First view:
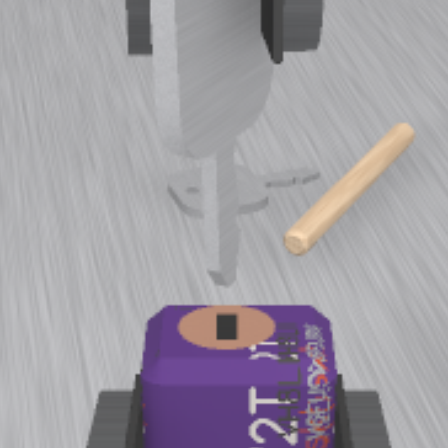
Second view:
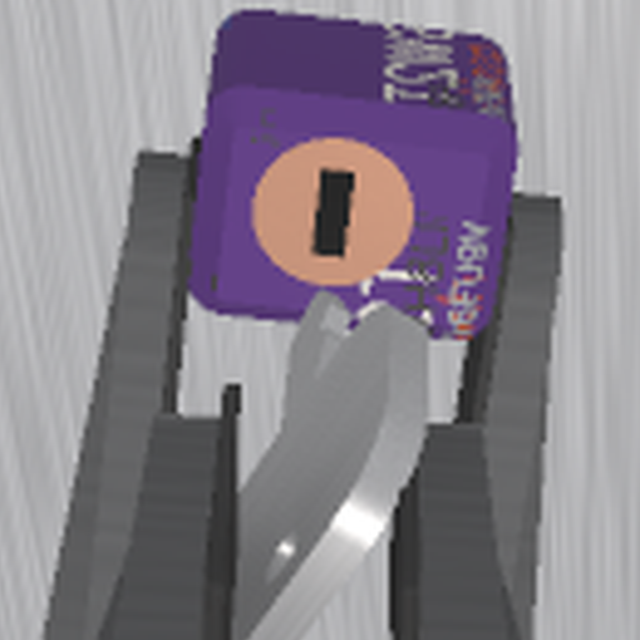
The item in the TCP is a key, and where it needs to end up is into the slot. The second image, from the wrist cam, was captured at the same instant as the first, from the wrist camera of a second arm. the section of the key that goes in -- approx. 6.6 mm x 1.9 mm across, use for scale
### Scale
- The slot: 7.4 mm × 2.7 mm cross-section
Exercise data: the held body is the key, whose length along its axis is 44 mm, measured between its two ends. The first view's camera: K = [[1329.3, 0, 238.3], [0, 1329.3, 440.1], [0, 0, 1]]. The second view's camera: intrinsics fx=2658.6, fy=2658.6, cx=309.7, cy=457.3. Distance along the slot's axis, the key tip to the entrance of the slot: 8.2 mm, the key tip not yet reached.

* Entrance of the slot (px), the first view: (226, 326)
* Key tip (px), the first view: (225, 282)
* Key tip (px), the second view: (324, 303)
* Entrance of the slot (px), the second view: (332, 213)
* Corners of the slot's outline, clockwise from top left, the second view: (321, 167), (355, 171), (344, 257), (310, 253)
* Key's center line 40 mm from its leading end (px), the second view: (300, 577)
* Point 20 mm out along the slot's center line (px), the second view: (330, 326)
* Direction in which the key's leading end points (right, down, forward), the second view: [0.04, -0.48, 0.87]
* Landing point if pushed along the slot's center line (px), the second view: (325, 258)
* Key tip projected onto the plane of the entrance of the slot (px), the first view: (225, 340)

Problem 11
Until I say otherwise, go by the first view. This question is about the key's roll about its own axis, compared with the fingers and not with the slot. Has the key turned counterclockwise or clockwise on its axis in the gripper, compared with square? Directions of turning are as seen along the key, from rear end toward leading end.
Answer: Clockwise

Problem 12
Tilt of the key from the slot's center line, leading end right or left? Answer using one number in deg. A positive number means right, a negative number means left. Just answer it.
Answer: 1

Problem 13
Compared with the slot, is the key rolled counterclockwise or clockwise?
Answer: Clockwise

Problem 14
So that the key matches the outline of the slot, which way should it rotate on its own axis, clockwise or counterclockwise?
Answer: Counterclockwise

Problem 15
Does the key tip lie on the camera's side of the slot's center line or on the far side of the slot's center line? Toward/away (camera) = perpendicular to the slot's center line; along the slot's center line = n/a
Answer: Camera's side

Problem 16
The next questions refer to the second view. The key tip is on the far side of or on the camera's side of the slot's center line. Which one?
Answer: Far side
